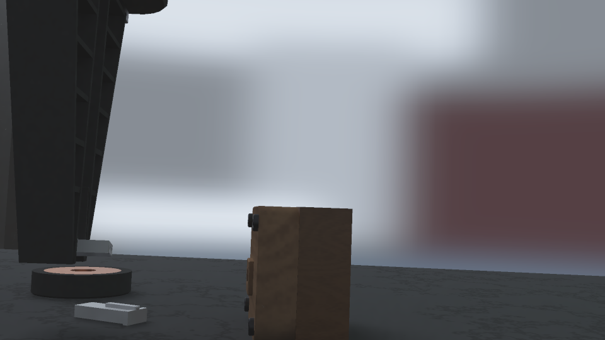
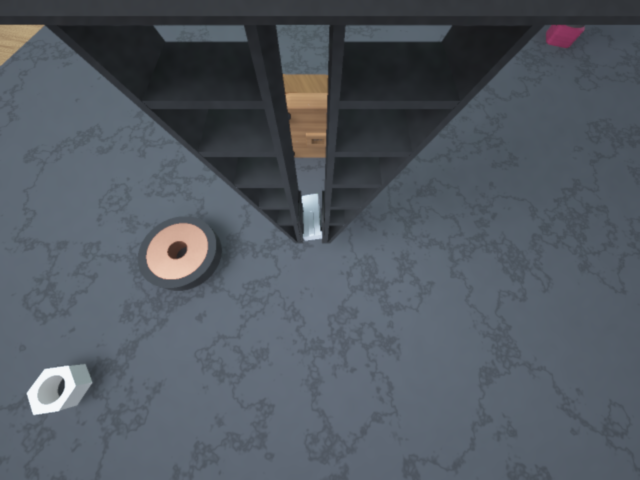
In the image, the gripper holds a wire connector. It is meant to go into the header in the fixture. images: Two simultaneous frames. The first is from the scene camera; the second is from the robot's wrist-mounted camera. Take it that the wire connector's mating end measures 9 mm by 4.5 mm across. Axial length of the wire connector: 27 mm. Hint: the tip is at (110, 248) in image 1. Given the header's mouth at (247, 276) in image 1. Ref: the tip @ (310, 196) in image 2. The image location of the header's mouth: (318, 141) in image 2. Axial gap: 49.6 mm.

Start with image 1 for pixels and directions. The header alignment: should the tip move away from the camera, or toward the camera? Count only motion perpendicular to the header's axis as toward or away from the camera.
toward
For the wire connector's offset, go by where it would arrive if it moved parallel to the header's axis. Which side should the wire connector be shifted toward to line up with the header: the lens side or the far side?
the lens side
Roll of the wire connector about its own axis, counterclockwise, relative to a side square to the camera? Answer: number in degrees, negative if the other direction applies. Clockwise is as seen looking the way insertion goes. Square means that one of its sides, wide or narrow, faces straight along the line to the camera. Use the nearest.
9
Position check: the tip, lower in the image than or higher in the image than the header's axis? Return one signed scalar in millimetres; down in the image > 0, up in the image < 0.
-9
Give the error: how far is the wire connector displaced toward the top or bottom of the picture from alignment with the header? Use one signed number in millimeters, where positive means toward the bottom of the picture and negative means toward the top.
-9 mm
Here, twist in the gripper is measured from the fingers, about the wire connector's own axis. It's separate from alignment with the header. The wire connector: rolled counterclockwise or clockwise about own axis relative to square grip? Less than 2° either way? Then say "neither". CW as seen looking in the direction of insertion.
counterclockwise
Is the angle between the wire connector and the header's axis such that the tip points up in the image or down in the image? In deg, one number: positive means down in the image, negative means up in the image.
0
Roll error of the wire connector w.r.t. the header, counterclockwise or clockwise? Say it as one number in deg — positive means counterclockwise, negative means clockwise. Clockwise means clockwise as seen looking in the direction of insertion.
13
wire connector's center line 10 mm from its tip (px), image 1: (82, 247)
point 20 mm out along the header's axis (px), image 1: (191, 274)
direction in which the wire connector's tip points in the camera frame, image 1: [0.98, 0.05, 0.17]
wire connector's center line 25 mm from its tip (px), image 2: (313, 235)
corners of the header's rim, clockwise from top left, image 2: (311, 139), (324, 139), (324, 144), (311, 144)
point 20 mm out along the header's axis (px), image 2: (318, 164)
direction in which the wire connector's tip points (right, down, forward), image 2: [-0.06, -0.93, 0.37]
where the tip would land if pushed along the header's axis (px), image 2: (310, 132)
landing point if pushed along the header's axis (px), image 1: (247, 252)
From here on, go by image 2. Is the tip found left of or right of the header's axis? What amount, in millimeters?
left, 5 mm
